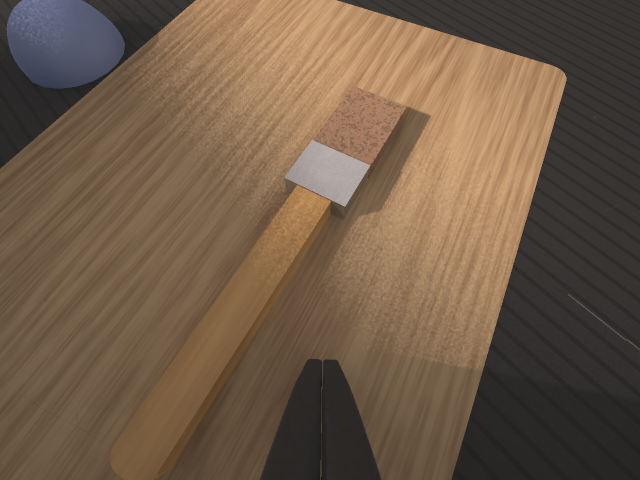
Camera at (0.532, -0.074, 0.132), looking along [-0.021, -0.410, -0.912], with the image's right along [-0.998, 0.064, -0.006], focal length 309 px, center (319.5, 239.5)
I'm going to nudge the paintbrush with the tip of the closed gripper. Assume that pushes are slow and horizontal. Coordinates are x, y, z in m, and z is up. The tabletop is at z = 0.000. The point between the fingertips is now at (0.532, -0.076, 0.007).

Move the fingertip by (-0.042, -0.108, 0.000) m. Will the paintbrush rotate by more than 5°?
No.
